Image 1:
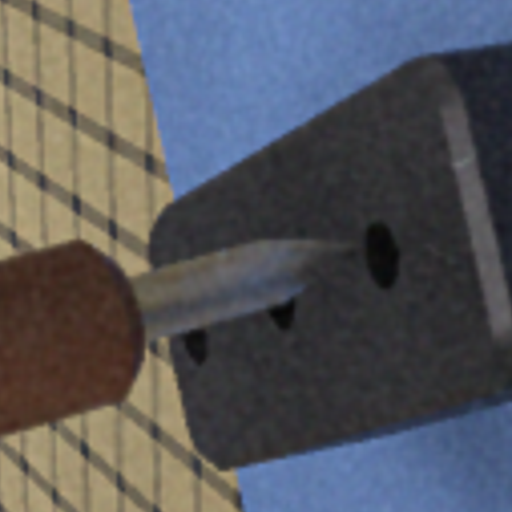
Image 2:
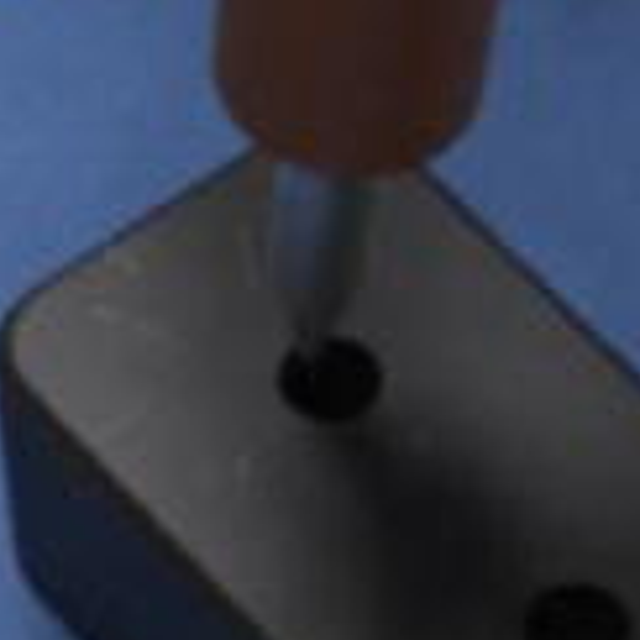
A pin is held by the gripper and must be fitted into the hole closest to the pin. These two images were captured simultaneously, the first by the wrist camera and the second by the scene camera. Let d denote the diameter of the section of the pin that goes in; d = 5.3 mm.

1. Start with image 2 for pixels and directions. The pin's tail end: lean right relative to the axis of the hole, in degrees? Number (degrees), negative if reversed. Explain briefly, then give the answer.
Leading end at (307, 355)
20 mm back along its center line: (341, 111)
If it were straight, that would be at (300, 111)
The difference has a component of 41.4 px right
At about 20.78 px/mm, that's 41.4 / 20.78 = 2.0 mm
Its tail end leans asin(2.0 / 20) = 6° that way, so its leading end points left
So: 6
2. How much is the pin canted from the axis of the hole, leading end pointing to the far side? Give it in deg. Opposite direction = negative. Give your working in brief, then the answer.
If it were straight, the pin would be seen about 36° from end-on
It's seen about 36° from end-on
Its tail end leans 36 - 36 = 0°
So: 0
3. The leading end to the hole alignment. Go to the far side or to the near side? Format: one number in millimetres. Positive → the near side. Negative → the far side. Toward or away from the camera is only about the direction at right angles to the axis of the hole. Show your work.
Image 2: leading end at (307, 355), hole at (330, 378)
Image 1: leading end at (359, 246), hole at (381, 255)
Let g be the gap along the axis, d the offset away from image 2's camera, and s the offset to the right in image 2
s ≈ -1.1 mm
In image 2 it looks 1.2 mm out along the axis: 0.58 g + 0.81 d = 1.2
In image 1 it looks 1.6 mm out along the axis: 0.88 g - 0.41 d + 0.25 s = 1.6
Solving: g = 2.1 mm, d = 0.0 mm
So: 0.0
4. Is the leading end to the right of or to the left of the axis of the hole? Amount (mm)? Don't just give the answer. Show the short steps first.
Leading end at (307, 355), hole at (330, 378)
Gap along the axis ≈ 2.1 mm
Pushed straight in, it lands at (307, 379)
Its miss has a component of 22.0 px left
Scale that way ≈ 19.21 px/mm
Offset = 22.0 / 19.21 = 1.1 mm
So: 1.1 mm left
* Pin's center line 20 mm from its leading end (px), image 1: (134, 310)
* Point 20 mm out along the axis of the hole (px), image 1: (159, 296)
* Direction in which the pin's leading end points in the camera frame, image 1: [0.92, -0.27, 0.28]
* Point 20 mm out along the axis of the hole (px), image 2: (324, 137)
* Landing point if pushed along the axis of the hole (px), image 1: (382, 242)
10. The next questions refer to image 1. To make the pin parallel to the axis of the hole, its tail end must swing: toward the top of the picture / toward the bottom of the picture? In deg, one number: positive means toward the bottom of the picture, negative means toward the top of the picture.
-5
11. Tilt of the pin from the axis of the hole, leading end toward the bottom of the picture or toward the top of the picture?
Up
